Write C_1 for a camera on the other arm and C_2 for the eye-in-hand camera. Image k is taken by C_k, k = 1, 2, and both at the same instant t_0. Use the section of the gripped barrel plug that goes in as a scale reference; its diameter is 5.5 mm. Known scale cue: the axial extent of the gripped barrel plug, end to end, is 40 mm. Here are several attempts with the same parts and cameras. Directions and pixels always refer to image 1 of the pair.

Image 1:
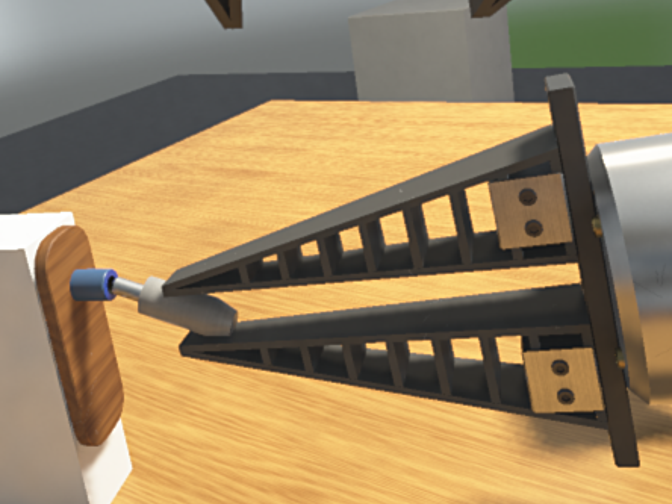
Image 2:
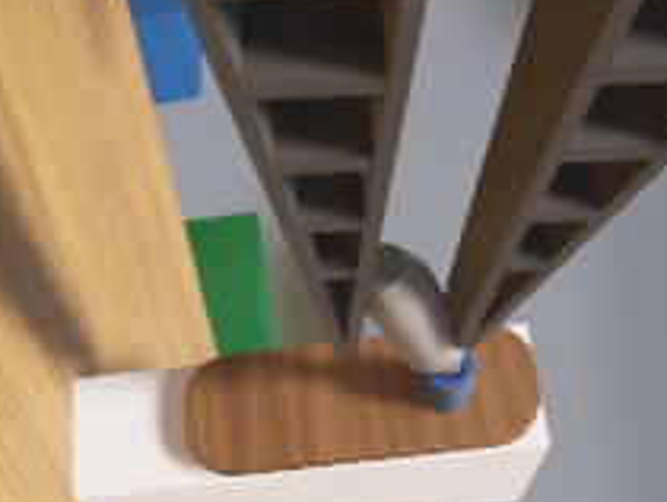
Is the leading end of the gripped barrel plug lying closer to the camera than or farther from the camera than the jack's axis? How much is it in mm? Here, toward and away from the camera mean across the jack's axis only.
0.2 mm farther
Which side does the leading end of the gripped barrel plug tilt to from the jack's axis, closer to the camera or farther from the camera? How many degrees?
8° closer
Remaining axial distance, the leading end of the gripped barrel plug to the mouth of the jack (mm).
0.8 mm

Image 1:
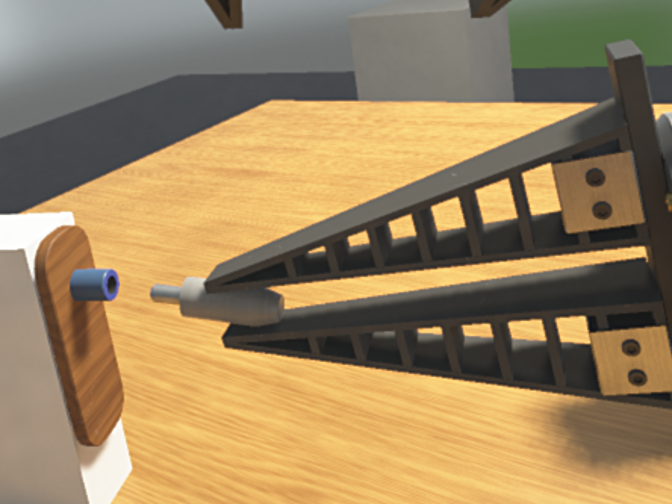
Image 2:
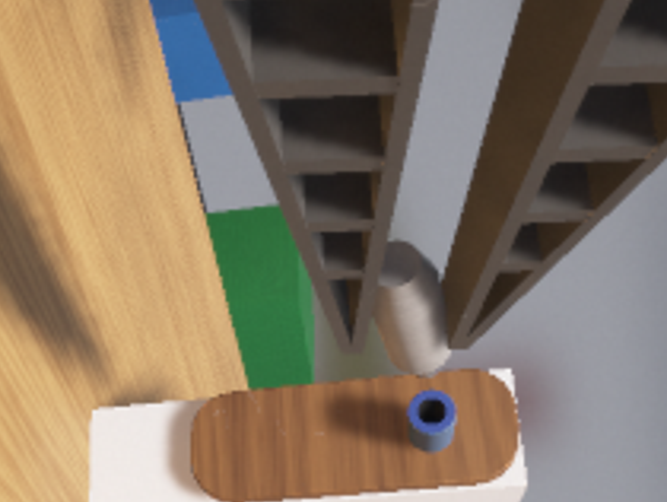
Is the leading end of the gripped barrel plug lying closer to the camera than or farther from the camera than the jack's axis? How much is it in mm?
2.4 mm closer
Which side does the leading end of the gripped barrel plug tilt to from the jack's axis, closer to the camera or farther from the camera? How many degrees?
4° closer
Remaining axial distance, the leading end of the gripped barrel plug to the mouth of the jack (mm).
15.5 mm

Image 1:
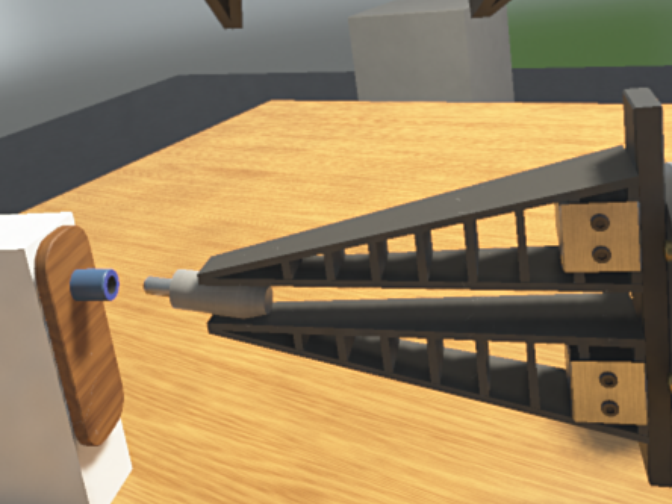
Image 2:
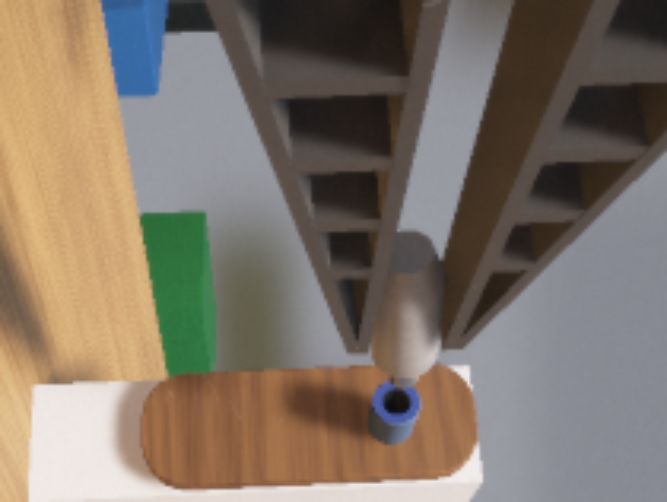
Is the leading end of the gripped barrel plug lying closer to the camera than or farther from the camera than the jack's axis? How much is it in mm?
0.1 mm farther
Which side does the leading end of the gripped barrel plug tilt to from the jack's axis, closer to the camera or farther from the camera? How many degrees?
1° farther
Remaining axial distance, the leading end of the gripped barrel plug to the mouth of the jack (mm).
12.0 mm
